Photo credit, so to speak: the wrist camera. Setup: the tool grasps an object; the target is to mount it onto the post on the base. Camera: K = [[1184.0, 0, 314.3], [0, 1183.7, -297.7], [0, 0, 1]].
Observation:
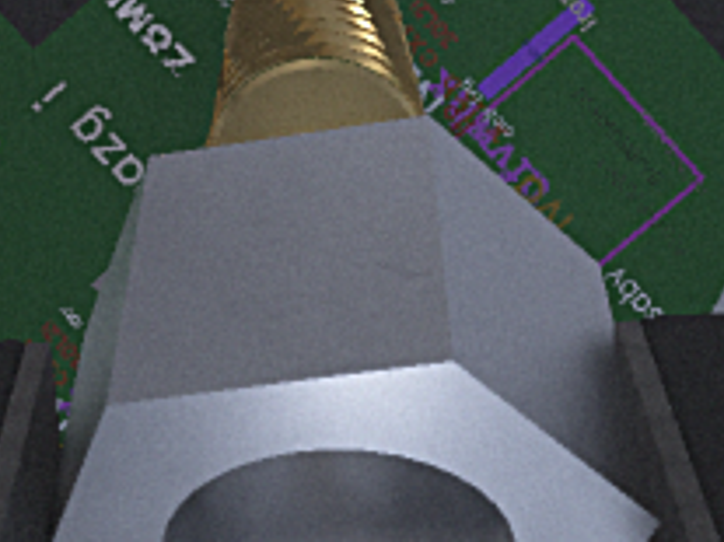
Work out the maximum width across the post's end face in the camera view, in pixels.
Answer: 212 px
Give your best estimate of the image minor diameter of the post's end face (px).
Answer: 203 px
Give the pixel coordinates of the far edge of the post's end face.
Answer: (322, 271)
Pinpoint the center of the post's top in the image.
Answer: (319, 170)
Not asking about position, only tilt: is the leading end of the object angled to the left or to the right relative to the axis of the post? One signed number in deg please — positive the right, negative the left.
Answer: 2
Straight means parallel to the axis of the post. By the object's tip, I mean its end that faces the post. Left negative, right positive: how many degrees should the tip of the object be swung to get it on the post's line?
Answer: -2°
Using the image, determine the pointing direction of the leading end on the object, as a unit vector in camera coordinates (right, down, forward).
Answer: [0.01, -0.44, 0.90]
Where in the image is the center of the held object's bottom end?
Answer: (336, 296)
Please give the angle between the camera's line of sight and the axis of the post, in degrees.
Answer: 27°
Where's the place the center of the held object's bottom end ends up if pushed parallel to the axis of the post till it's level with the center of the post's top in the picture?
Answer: (331, 177)
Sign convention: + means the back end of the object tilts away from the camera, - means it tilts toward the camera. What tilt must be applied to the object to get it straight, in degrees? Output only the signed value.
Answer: -21
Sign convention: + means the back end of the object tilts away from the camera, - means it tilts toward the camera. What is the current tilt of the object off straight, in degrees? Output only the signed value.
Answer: +21
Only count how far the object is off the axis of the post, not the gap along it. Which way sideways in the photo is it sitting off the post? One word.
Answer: right
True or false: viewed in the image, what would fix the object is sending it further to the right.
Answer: False
